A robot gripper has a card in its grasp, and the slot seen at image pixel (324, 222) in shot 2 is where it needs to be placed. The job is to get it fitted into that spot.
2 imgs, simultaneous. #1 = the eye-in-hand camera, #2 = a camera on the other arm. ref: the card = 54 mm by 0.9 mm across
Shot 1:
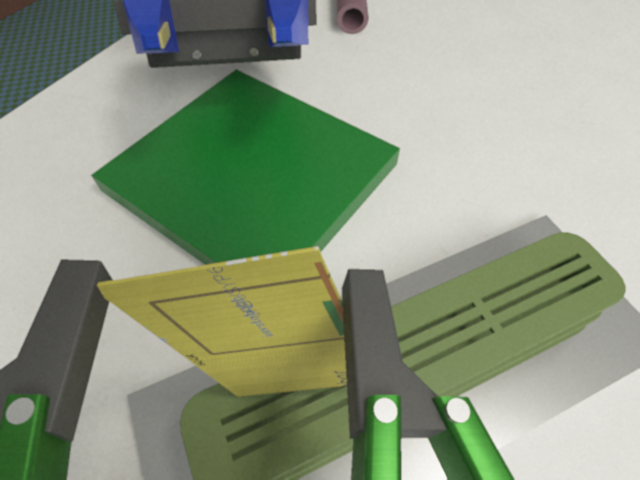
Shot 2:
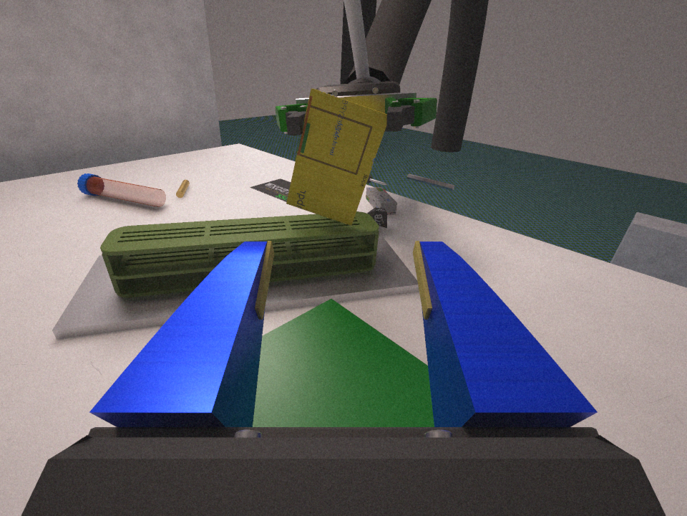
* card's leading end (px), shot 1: [305, 388]
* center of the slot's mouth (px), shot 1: [296, 406]
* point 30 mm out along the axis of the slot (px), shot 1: [291, 384]
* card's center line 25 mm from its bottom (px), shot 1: [284, 365]
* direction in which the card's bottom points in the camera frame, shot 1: [0.25, 0.57, 0.78]
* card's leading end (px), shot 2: [319, 214]
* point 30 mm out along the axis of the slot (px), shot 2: [325, 187]
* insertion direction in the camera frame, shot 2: [-0.05, 0.86, 0.51]
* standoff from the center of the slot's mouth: 8.6 mm
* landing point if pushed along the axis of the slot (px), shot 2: [318, 224]
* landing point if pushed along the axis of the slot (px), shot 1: [306, 394]
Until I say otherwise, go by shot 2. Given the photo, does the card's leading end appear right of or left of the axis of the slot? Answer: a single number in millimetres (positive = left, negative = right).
+4.7
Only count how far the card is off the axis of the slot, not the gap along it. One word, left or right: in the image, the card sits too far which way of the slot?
left
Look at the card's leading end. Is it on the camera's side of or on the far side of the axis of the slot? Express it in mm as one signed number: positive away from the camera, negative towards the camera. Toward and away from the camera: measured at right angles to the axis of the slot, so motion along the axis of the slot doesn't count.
-3.4
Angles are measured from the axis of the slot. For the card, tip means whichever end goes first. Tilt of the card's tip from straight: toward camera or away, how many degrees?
Away, 5°
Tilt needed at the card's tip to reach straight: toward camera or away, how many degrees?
Toward, 5°
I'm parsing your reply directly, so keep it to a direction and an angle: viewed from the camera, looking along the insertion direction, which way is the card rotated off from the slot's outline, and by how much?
clockwise 23°
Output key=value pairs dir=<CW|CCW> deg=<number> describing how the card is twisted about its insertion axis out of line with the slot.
dir=CW deg=23
